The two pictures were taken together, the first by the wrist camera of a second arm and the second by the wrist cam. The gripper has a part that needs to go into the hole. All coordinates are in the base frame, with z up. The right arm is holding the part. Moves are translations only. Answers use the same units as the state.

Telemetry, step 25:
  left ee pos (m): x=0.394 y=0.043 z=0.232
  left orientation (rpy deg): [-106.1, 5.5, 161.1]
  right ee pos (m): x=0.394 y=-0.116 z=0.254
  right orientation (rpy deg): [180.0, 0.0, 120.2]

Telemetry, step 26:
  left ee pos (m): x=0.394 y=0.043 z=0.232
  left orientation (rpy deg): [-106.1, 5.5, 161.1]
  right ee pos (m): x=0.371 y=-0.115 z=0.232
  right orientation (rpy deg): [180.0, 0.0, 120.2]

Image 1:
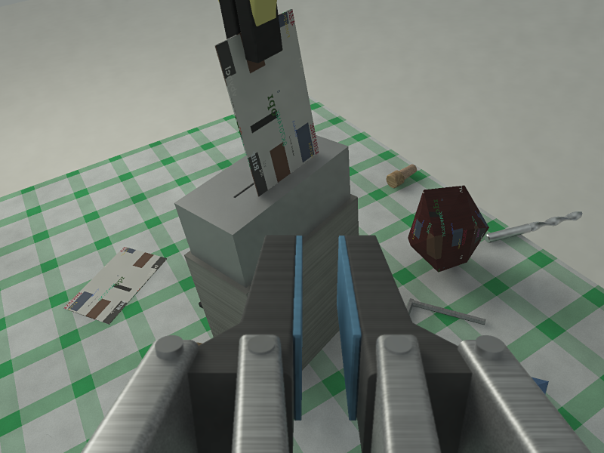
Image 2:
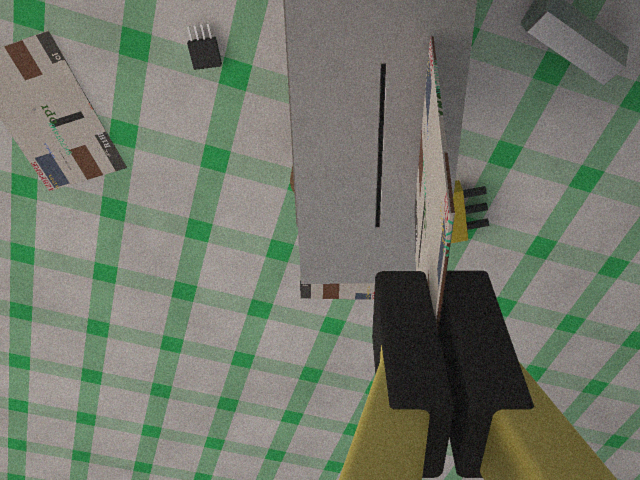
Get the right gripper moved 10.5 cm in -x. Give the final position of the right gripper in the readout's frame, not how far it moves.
x=0.266 y=-0.115 z=0.232
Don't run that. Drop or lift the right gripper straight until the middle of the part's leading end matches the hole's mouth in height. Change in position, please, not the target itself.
x=0.000 y=0.000 z=0.000
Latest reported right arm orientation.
[180.0, 0.0, 120.2]
